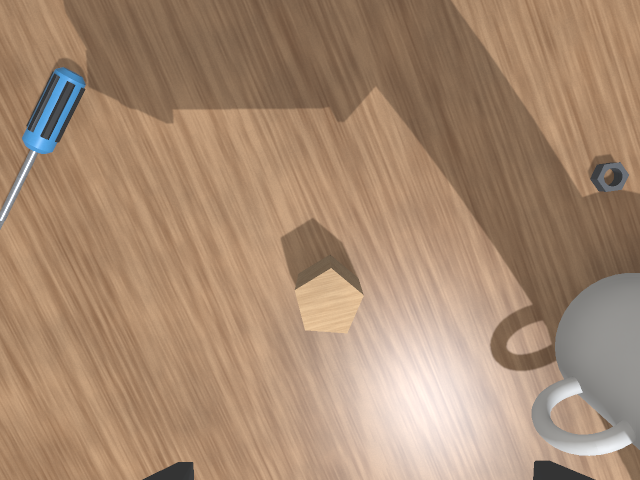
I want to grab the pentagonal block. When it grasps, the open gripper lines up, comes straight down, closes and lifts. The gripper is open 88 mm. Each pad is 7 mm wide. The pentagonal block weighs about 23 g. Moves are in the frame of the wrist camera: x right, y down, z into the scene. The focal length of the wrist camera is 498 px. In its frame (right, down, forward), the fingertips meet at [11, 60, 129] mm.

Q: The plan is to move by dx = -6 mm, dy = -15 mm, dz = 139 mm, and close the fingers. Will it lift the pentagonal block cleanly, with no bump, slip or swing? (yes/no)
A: no
